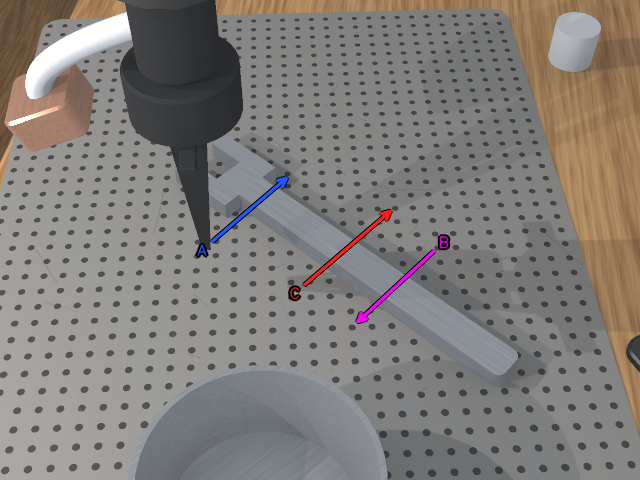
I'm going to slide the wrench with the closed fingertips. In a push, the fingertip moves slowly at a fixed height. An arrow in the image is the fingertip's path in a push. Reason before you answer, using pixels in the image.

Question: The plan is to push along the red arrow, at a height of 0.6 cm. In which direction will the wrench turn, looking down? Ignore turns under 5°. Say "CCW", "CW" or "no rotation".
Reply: Center of mass: [325, 244]
Path: [304, 284] to [389, 211]
Looking along the push, its line passes 1.3 cm right of the center of mass.
Pushing on the right turns it counterclockwise.
Answer: CCW
